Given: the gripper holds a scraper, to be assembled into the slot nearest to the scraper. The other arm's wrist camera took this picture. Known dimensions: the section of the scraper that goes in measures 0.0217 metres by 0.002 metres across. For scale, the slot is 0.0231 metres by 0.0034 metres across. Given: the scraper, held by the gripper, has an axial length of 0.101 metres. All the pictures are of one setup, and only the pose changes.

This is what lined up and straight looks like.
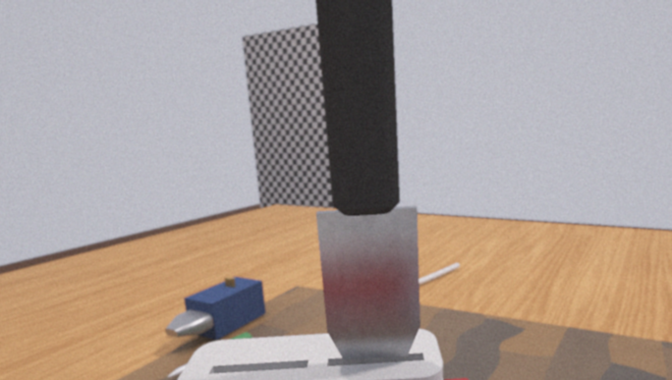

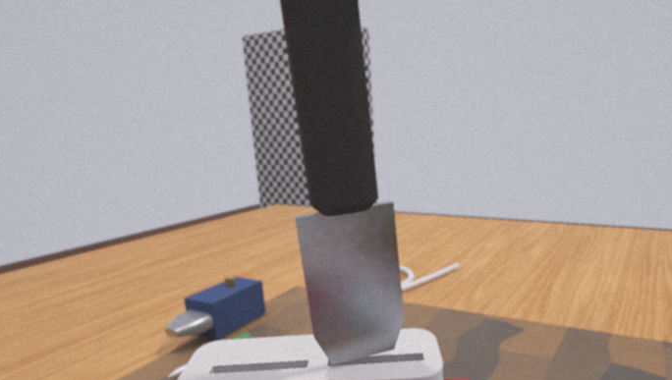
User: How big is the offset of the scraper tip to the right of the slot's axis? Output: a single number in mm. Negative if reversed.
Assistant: -3.0
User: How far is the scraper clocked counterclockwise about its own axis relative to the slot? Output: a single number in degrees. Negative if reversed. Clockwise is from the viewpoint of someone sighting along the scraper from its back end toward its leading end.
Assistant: 13.8
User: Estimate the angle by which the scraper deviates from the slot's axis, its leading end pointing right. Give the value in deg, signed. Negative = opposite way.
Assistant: 2.8
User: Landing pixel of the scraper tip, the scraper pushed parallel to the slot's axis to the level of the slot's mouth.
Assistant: (363, 359)
